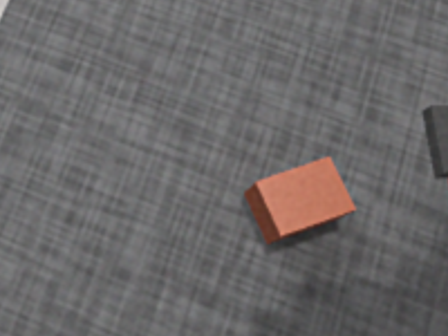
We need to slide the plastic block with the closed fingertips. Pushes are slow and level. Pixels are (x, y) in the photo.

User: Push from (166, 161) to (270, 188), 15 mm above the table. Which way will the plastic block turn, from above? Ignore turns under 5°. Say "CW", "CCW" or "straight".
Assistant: straight

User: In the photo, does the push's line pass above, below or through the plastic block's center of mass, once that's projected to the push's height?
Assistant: Through it

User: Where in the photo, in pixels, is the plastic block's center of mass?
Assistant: (298, 200)

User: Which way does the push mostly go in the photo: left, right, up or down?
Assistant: right
